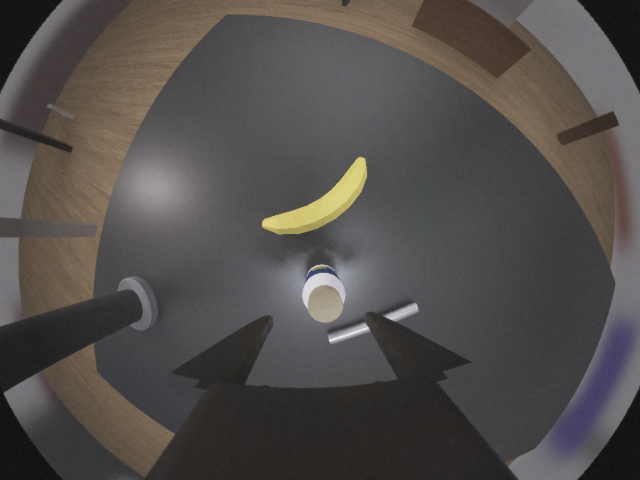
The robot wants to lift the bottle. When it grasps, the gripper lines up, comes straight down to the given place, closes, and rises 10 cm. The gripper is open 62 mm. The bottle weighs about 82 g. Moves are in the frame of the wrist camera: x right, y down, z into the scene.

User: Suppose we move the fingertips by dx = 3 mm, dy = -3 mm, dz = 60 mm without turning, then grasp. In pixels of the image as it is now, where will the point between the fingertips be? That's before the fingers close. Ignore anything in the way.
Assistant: [322, 294]

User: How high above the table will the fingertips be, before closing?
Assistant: 74 mm

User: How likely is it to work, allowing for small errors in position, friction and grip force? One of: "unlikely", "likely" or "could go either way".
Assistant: likely
